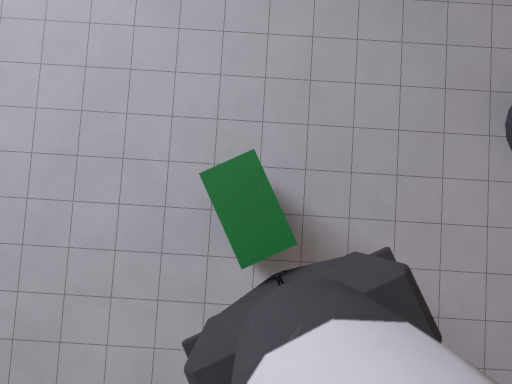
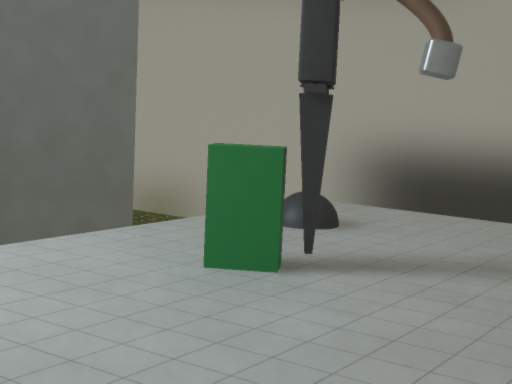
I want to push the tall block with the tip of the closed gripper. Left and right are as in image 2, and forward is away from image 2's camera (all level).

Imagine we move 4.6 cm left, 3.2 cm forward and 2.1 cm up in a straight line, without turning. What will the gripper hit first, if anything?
The tall block
